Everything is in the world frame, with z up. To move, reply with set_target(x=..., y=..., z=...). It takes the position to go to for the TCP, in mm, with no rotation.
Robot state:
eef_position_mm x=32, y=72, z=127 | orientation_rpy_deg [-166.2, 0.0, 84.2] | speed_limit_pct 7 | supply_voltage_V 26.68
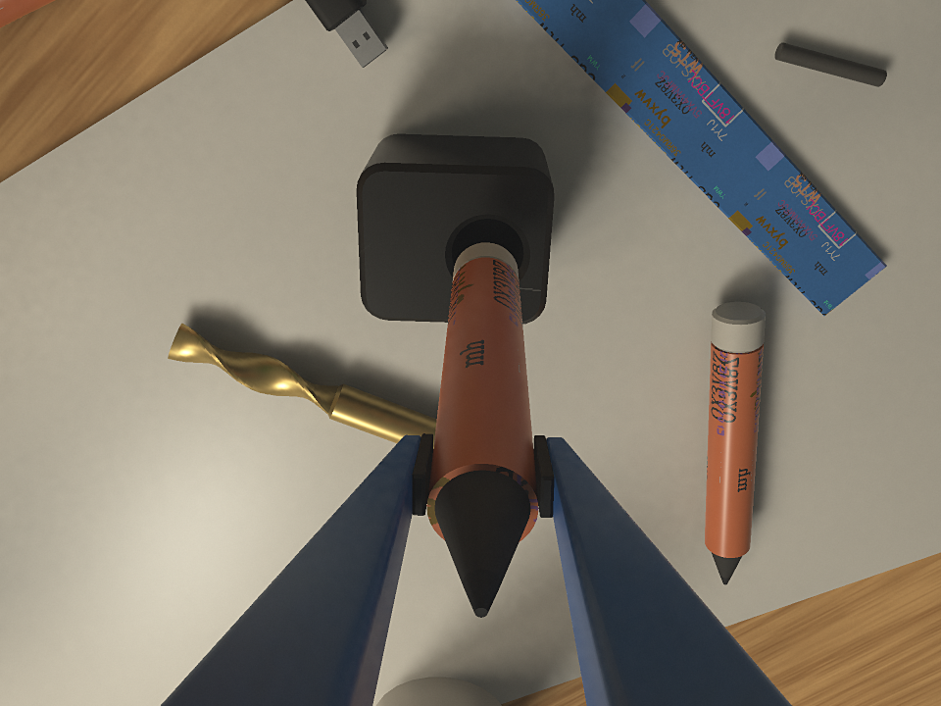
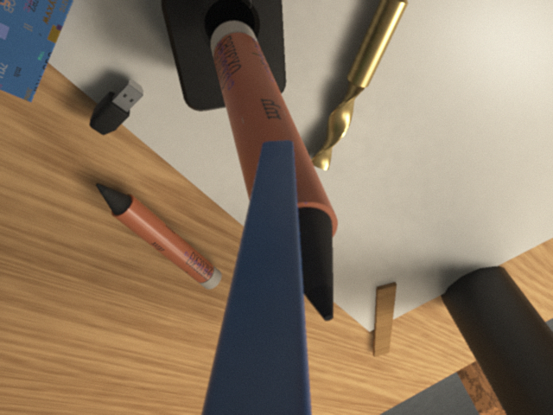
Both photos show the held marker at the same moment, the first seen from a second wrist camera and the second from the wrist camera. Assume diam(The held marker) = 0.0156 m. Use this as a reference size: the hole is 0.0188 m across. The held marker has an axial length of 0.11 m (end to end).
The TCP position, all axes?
x=32, y=72, z=127
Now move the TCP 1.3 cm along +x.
set_target(x=45, y=72, z=127)
